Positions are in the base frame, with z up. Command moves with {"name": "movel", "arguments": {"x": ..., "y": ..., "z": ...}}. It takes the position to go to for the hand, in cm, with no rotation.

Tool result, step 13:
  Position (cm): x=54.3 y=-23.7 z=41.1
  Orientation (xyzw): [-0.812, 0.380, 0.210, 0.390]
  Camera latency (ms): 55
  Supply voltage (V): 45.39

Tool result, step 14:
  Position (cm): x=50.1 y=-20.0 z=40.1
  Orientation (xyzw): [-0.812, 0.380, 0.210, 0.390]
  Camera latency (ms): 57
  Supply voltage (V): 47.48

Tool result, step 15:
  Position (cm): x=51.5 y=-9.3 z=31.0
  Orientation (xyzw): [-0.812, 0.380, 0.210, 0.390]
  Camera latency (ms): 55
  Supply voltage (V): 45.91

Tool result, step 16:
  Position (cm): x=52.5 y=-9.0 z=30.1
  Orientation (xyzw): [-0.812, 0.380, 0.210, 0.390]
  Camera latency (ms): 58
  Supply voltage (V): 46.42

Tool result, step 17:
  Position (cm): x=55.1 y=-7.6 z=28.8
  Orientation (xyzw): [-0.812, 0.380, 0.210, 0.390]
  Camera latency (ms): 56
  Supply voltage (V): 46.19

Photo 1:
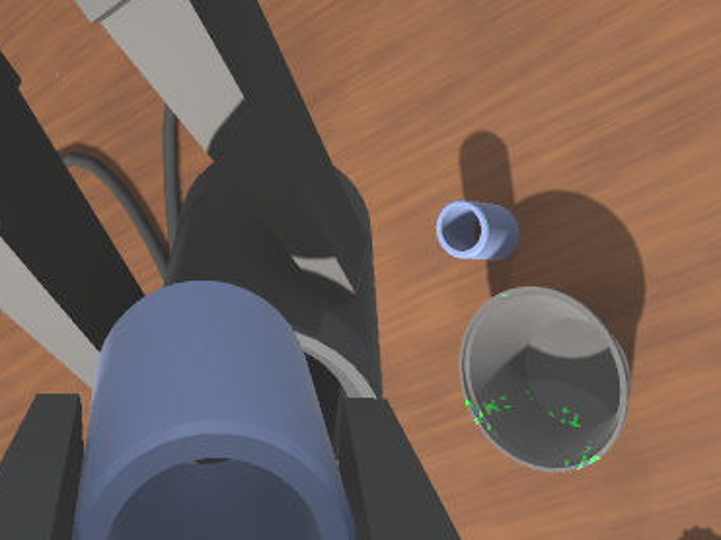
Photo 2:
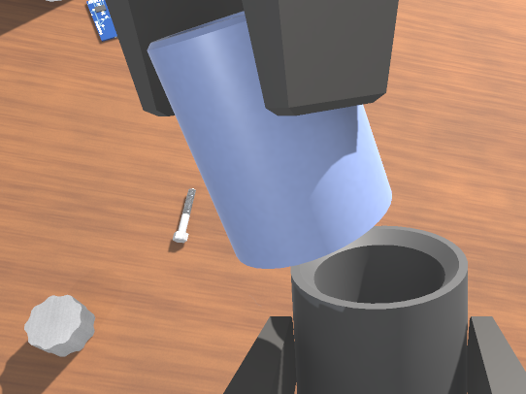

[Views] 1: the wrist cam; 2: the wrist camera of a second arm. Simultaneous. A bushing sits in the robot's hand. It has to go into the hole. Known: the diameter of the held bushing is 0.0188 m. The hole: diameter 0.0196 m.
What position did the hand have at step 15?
x=51.5 y=-9.3 z=31.0
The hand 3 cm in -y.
{"name": "movel", "arguments": {"x": 55.1, "y": -10.6, "z": 28.8}}
